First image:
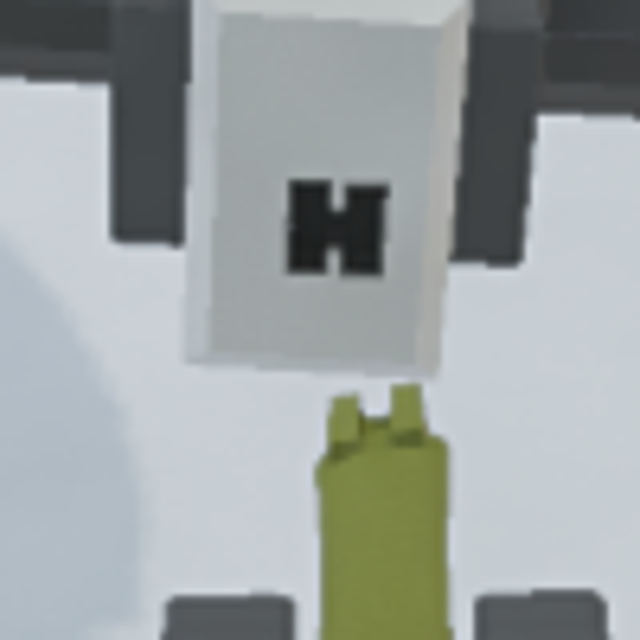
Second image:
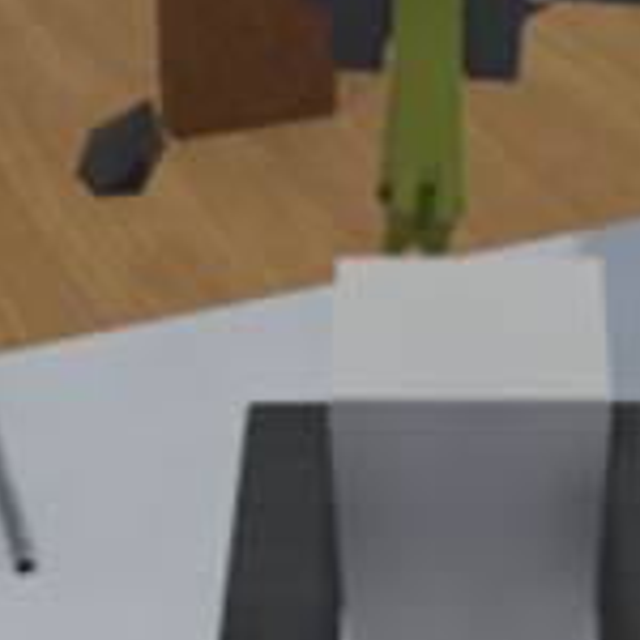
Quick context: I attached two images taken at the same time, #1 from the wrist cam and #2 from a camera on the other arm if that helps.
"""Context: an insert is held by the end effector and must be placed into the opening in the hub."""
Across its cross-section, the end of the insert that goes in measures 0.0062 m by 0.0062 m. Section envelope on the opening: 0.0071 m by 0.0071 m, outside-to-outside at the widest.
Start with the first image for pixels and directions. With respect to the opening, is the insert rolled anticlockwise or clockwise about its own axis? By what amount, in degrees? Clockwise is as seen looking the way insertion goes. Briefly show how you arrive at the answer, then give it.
Across its tip, its midline runs from [337, 437] to [428, 421]
Matched to the opening, that would run from [336, 426] to [428, 431]
So it's rolled about 14° anticlockwise
=> 14° anticlockwise
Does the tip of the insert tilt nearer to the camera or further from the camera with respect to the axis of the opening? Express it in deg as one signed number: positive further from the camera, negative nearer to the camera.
2
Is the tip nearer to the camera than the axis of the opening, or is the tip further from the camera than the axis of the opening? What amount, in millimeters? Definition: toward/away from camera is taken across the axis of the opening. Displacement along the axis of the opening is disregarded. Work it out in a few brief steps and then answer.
The first image: tip at [382, 429], opening at [336, 229]
The second image: tip at [419, 238], opening at [454, 404]
Let g be the gap along the axis, d the offset away from the first image's camera, and s the offset to the right in the first image
s ≈ 3.3 mm
In the first image it looks 13.2 mm out along the axis: 0.34 g + 0.94 d - 0.02 s = 13.2
In the second image it looks 16.3 mm out along the axis: 0.7 g - 0.71 d + 0.04 s = 16.3
Solving: g = 27.4 mm, d = 4.2 mm
=> 4.2 mm further
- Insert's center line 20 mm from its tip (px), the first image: [384, 553]
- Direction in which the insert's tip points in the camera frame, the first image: [0.00, -0.47, 0.88]
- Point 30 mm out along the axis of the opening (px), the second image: [456, 188]
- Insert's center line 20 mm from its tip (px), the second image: [424, 114]
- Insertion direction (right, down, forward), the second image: [0.00, 0.73, -0.68]
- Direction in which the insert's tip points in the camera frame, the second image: [-0.01, 0.75, -0.66]
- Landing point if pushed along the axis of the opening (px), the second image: [413, 438]
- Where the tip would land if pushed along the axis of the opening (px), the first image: [379, 284]
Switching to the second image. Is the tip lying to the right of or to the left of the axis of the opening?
Left
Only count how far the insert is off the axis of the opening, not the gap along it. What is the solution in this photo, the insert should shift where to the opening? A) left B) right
B
